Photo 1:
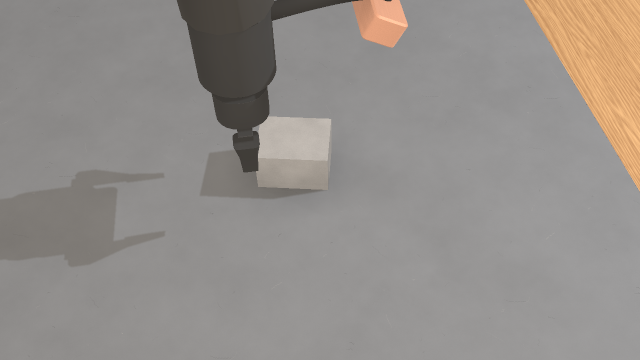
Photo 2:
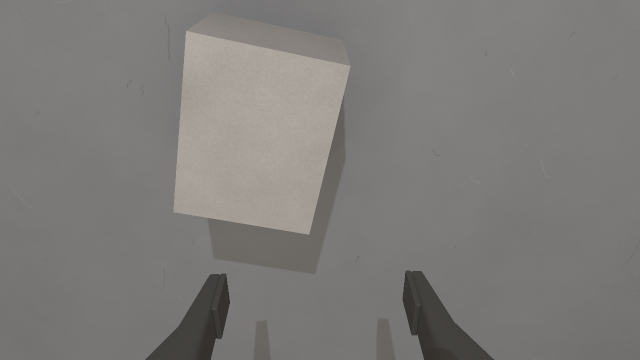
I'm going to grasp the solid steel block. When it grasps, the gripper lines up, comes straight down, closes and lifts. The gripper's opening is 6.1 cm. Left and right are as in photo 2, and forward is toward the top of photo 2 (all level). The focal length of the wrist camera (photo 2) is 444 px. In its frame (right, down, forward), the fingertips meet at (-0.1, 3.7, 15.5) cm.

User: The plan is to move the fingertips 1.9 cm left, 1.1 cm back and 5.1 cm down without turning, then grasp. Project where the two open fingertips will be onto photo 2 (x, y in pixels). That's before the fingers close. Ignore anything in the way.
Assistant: (207, 231) and (340, 229)

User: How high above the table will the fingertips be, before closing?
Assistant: 1.9 cm

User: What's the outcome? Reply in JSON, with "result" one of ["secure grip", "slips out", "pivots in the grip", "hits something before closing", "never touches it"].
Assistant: {"result": "never touches it"}
